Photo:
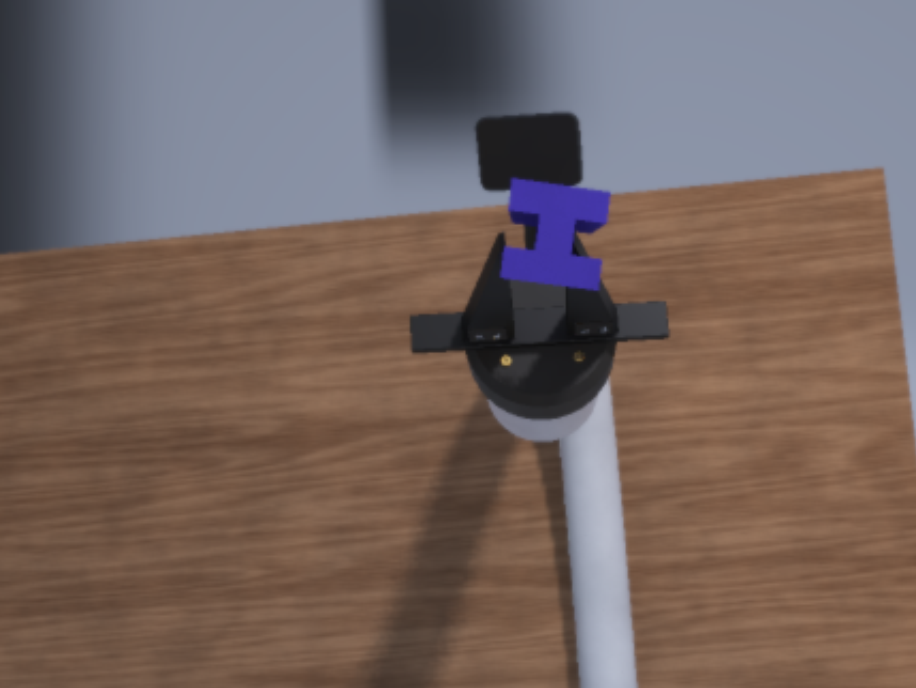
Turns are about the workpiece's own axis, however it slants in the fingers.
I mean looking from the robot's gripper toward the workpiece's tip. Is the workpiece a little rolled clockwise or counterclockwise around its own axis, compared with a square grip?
counterclockwise
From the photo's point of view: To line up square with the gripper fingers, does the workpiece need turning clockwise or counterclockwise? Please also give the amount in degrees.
10° counterclockwise
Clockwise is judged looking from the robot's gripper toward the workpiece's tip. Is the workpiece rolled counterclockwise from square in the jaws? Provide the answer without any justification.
yes
